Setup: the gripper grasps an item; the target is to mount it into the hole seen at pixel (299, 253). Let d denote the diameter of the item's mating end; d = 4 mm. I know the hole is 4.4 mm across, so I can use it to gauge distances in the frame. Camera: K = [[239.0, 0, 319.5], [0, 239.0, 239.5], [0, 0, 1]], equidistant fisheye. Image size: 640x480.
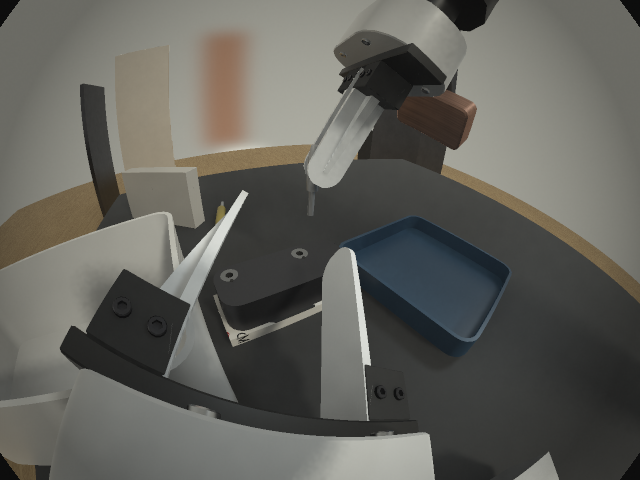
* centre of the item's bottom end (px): (310, 215)
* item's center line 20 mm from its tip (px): (312, 186)
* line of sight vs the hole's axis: 54 degrees
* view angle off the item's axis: 60 degrees
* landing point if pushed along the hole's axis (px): (309, 238)
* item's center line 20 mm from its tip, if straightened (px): (311, 185)
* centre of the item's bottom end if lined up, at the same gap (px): (299, 228)

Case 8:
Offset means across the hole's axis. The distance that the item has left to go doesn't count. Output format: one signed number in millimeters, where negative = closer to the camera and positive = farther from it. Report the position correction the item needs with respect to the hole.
-17.0

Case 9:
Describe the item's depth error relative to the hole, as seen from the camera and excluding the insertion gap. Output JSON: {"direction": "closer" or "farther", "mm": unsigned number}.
{"direction": "farther", "mm": 17.0}

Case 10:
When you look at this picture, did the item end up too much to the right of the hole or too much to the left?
right

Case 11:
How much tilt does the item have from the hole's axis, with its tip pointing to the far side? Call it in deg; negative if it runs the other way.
3
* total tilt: 4 degrees
